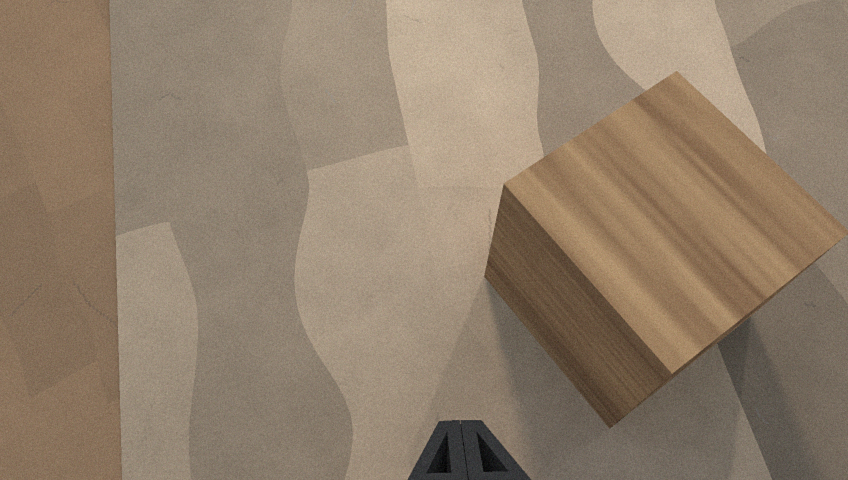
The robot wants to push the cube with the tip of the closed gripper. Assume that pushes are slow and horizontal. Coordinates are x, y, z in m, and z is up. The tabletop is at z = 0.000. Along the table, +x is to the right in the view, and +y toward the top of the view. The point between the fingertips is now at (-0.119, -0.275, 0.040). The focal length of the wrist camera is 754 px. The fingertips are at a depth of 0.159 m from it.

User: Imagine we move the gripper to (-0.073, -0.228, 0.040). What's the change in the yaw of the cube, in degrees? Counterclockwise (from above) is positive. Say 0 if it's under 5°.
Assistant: 0

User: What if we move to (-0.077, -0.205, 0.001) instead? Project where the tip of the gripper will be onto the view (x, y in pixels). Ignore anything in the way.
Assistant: (587, 226)

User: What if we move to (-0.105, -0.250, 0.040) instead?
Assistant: (520, 328)

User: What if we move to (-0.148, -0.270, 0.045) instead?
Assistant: (317, 413)

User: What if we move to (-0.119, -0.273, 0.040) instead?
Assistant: (459, 431)
